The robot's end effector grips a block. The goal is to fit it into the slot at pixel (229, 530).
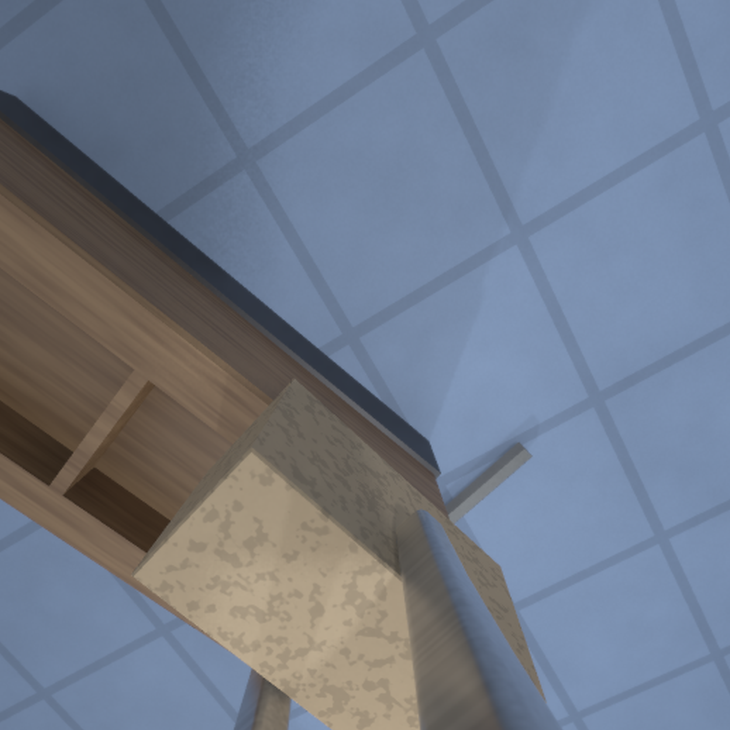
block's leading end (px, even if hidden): (356, 519)
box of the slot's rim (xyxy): [62, 380, 389, 656]
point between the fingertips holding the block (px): (343, 595)
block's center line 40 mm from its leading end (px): (343, 635)
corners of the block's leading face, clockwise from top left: (294, 380), (497, 565), (408, 638), (210, 471)
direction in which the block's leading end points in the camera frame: [0.05, -0.35, 0.94]
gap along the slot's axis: 3.0 mm
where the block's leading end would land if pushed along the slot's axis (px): (355, 513)
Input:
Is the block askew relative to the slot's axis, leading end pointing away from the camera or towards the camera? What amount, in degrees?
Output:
towards, 1.0°
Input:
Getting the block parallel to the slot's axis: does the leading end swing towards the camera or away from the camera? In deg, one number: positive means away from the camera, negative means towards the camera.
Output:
1.0
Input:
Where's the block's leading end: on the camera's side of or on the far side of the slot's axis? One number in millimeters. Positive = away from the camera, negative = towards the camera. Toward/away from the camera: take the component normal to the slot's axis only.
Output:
-10.1
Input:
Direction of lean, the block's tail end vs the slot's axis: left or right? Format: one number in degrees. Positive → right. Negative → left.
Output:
-2.8
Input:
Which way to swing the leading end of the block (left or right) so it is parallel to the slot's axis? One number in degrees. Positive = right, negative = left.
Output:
-2.8
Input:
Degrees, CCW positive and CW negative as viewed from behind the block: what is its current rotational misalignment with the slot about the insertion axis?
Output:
-3.0°
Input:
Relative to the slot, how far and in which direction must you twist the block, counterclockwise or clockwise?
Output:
Twist it 3.0° counterclockwise.
